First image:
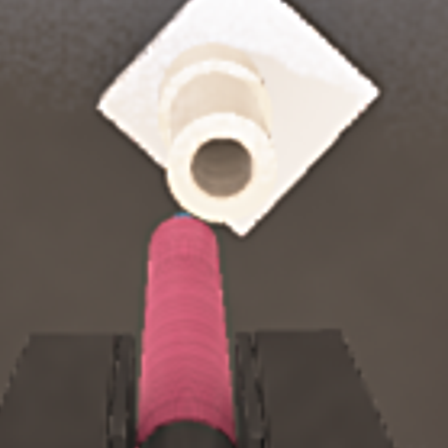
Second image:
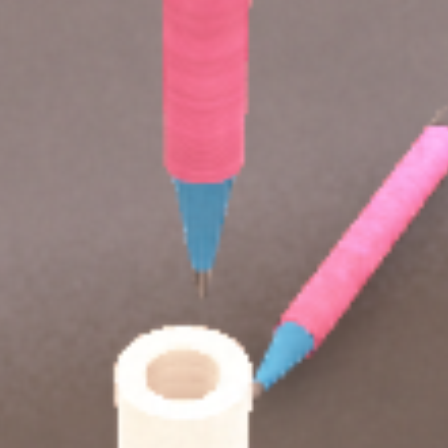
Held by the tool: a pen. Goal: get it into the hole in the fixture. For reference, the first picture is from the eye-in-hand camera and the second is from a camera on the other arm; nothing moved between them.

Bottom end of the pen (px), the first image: (183, 212)
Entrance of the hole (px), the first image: (222, 168)
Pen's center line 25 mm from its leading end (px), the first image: (183, 260)
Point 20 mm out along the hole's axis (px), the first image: (226, 199)
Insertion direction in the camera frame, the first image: [0.00, -0.15, 0.99]
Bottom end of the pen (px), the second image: (201, 296)
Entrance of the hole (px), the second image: (183, 371)
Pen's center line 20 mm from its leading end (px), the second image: (203, 158)
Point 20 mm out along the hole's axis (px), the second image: (183, 239)
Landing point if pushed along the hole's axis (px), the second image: (201, 329)
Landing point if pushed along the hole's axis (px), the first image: (183, 203)
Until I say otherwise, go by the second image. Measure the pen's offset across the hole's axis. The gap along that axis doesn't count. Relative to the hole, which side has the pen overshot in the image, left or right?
Right
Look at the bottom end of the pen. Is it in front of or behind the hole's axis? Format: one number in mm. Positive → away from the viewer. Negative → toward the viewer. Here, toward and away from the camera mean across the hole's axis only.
+7.7
